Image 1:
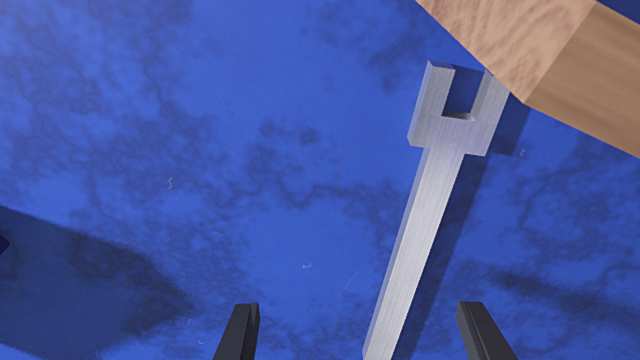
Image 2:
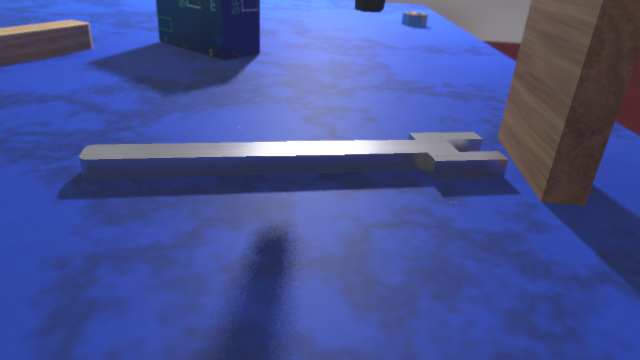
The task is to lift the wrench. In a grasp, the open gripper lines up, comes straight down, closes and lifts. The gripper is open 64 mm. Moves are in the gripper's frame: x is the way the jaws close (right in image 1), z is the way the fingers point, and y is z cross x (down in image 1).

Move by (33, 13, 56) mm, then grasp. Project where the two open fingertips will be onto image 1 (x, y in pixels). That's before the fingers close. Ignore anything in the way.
(350, 235) and (493, 233)

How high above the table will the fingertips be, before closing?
5 mm

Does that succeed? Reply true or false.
true
